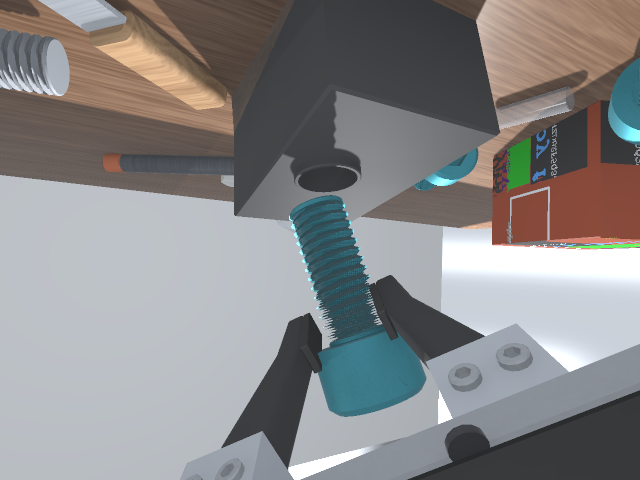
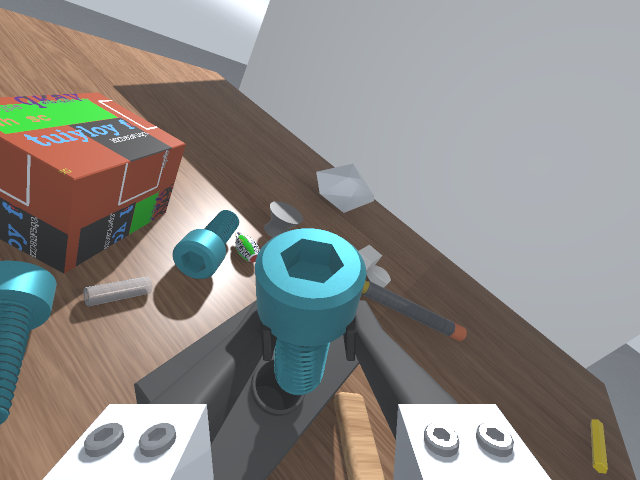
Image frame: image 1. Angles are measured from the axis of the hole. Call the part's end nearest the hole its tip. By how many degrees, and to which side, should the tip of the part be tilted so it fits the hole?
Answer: 14° to the right
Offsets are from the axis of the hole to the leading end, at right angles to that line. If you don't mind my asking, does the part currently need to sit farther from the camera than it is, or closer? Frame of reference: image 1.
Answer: closer
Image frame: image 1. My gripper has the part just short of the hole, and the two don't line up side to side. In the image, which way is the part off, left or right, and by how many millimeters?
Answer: Left, 4.8 mm
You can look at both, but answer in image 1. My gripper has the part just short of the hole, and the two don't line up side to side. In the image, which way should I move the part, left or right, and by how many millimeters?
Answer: Right, 4.8 mm
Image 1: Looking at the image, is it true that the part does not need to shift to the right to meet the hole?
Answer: No
